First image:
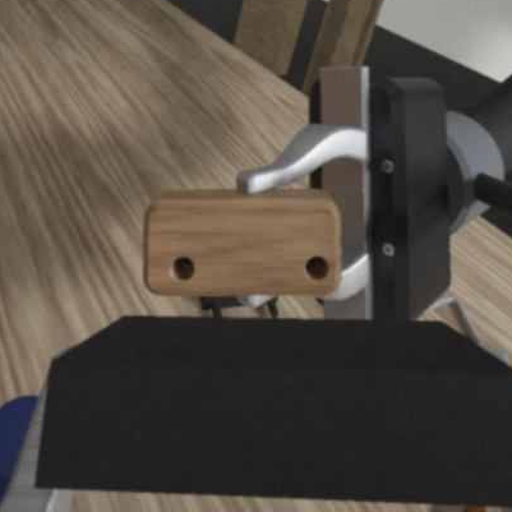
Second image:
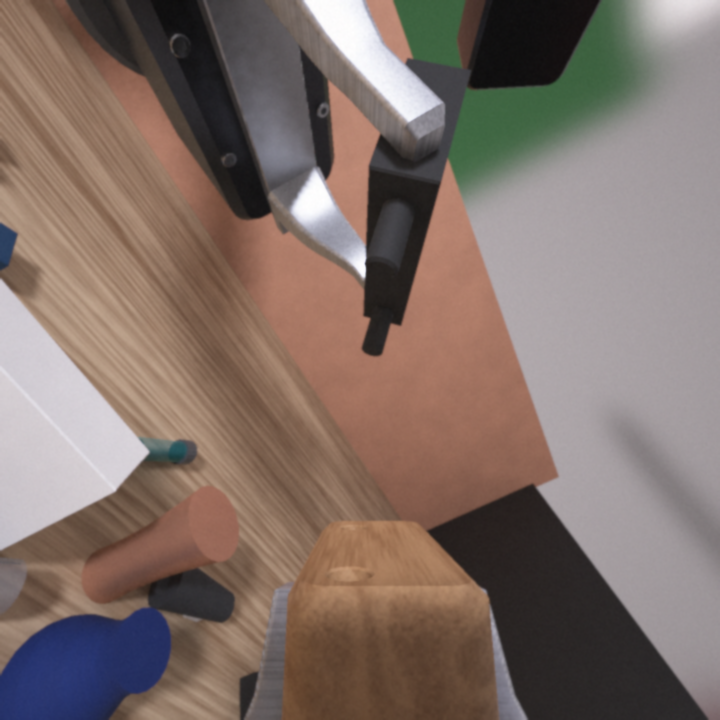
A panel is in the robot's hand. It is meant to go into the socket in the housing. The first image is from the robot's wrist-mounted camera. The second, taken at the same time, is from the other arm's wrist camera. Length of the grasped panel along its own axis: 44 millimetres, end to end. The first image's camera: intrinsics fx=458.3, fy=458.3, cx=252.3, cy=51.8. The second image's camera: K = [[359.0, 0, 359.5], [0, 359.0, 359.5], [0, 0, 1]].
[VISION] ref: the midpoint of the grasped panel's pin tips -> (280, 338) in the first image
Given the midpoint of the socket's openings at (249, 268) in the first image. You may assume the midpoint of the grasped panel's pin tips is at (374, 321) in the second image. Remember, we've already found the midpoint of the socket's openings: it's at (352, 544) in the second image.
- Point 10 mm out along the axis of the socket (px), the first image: (249, 282)
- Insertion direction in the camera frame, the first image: [0.00, 0.07, 1.00]
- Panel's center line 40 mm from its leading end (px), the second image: (413, 191)
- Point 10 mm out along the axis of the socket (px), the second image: (352, 494)
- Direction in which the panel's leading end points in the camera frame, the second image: [-0.27, 0.91, -0.32]
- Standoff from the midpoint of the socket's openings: 48.5 mm
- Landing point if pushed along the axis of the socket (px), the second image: (377, 552)
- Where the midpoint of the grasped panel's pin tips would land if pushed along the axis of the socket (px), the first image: (271, 251)
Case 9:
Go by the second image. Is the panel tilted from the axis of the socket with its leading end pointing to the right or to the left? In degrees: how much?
Left, 16 degrees
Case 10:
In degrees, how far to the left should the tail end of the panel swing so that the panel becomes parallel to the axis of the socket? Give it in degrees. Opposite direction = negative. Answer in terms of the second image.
+16
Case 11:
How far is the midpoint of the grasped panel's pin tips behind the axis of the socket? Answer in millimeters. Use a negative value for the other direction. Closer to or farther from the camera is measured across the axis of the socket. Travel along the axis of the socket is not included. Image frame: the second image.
-6.8
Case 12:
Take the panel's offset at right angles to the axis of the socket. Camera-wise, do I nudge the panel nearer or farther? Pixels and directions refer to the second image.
farther
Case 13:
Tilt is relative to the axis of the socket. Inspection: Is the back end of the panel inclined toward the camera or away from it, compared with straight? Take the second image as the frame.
The back end is inclined 4° away from the camera.
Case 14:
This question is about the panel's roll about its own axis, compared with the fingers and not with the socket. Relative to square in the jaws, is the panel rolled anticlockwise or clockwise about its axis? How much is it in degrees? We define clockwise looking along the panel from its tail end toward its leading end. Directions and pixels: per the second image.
0 degrees
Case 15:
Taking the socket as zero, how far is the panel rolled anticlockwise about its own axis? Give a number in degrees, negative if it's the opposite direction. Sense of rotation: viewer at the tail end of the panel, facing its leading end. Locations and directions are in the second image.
0
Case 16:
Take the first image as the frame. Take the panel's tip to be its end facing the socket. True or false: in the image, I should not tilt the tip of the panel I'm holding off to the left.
False
